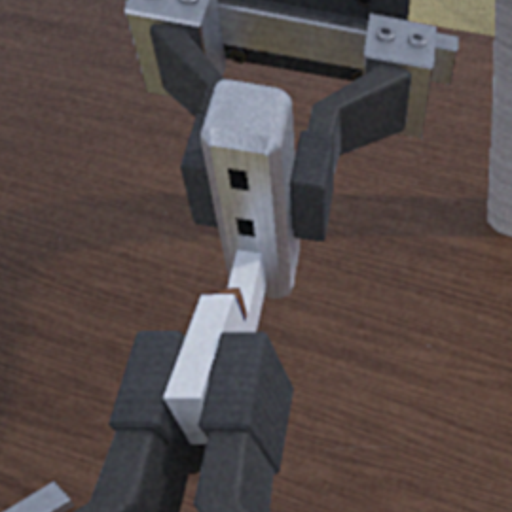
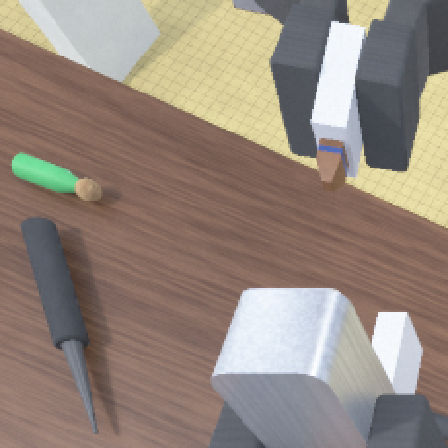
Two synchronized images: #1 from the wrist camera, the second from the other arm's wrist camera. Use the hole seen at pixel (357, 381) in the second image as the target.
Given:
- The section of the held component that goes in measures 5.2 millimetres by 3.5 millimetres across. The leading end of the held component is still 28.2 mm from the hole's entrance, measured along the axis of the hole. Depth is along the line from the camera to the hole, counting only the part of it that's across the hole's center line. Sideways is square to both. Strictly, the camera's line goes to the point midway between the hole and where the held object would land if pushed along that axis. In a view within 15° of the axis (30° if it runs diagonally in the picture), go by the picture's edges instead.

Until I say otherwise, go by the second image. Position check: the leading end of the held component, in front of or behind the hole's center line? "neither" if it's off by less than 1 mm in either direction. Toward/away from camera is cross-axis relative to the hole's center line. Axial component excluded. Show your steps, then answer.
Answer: The second image: leading end at (327, 186), hole at (357, 381)
The first image: leading end at (237, 291), hole at (245, 227)
Let g be the gap along the axis, d the offset away from the second image's camera, and s the offset to the right in the second image
s ≈ -11.6 mm
In the second image it looks 29.9 mm out along the axis: 0.83 g - 0.55 d - 0.03 s = 29.9
In the first image it looks 11.2 mm out along the axis: 0.76 g + 0.48 d + 0.44 s = 11.2
Solving: g = 28.4 mm, d = -10.9 mm
Final answer: in front

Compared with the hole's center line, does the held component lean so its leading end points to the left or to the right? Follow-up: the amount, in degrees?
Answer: 4 degrees right

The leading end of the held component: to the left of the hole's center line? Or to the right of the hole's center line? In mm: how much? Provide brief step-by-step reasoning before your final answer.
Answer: Leading end at (327, 186), hole at (357, 381)
Gap along the axis ≈ 28.2 mm
Pushed straight in, it lands at (287, 318)
Its miss has a component of 82.9 px to the left
Scale that way ≈ 7.15 px/mm
Offset = 82.9 / 7.15 = 11.6 mm
Final answer: 11.6 mm left

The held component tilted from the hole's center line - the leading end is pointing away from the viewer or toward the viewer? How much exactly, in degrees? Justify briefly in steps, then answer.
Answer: Leading end at (327, 186)
20 mm back along its center line: (346, 93)
If it were straight, that would be at (351, 110)
The difference has a component of 15.0 px toward the viewer
At about 4.83 px/mm, that's 15.0 / 4.83 = 3.1 mm
Its rear end leans asin(3.1 / 20) = 9° that way, so its leading end points away from the viewer
Final answer: 9 degrees away

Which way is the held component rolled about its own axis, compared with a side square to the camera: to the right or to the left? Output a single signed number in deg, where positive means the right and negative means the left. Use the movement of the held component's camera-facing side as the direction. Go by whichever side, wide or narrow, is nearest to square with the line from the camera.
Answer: -17
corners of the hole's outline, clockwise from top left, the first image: (235, 217), (253, 220), (255, 237), (238, 235)
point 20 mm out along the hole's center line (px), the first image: (228, 302)
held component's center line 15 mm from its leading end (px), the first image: (217, 353)
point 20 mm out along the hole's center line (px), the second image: (378, 289)
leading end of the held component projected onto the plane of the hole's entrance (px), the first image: (263, 178)

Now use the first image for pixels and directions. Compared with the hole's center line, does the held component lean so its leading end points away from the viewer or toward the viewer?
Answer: away

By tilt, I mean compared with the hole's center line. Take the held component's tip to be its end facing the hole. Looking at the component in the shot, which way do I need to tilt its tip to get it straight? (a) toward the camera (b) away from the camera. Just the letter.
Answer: a
